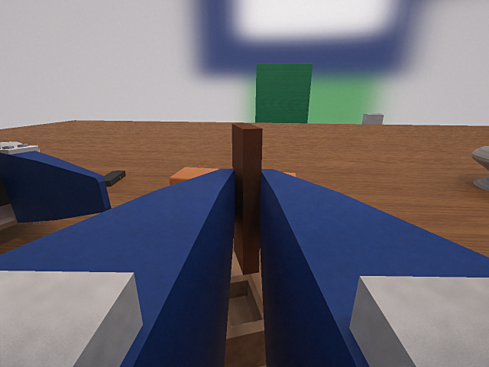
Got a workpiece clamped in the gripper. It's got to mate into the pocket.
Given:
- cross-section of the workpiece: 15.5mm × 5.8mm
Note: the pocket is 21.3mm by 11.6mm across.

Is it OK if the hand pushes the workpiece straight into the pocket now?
Yes. It's lined up and straight, so push it straight in.
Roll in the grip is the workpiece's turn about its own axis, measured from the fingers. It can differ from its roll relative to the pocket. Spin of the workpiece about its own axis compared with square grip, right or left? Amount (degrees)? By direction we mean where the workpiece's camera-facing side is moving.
15° right
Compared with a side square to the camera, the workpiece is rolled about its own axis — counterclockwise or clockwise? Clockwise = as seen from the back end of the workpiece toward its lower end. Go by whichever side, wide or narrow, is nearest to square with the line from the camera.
Counterclockwise
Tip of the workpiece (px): (245, 260)
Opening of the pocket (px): (240, 297)
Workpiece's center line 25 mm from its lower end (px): (245, 199)
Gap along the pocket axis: 17.2 mm
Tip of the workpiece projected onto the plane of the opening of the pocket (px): (245, 296)
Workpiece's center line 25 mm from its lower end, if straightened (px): (246, 199)
